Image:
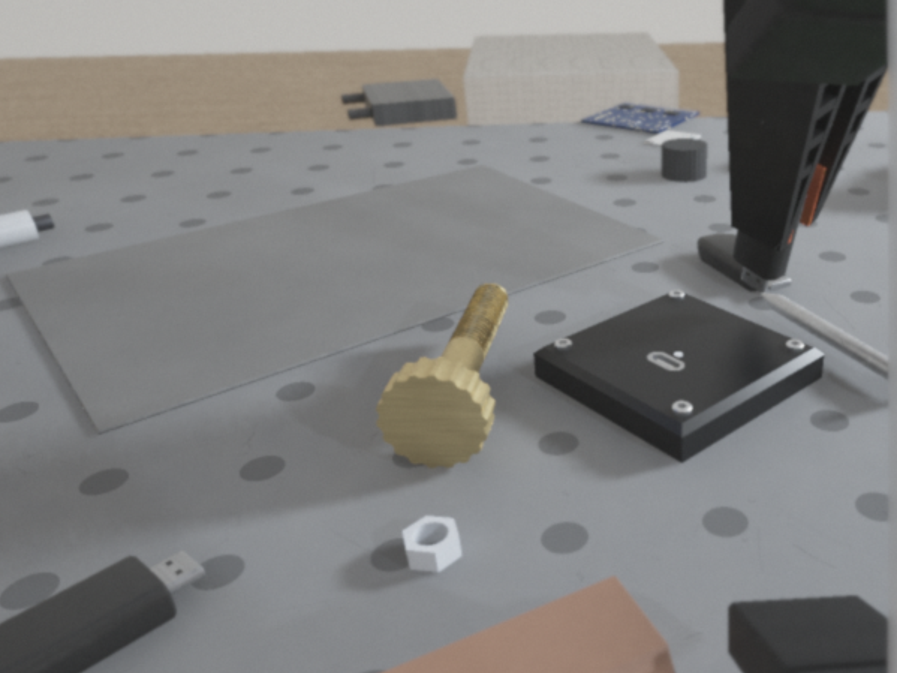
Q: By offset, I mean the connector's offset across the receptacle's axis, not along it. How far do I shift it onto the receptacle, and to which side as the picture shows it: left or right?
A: 22.2 mm to the left
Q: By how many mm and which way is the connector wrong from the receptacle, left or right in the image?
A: 22.2 mm right
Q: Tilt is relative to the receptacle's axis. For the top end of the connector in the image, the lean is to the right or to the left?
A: right
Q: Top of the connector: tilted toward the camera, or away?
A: Toward
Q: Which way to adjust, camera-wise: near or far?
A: Near.
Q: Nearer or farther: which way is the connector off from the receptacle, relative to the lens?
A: Farther
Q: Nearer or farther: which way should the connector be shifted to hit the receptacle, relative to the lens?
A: Nearer
